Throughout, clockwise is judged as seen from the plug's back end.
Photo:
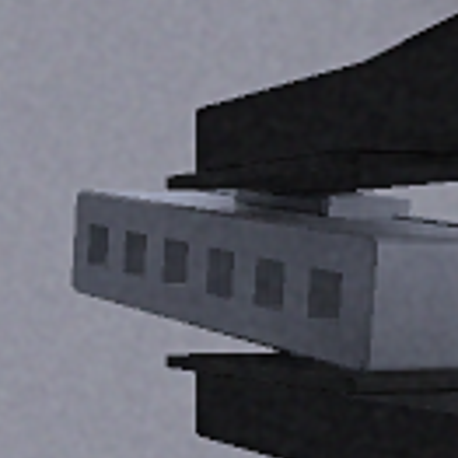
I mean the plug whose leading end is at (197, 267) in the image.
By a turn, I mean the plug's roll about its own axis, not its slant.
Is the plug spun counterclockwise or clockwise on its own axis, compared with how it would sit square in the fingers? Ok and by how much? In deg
counterclockwise, 7°
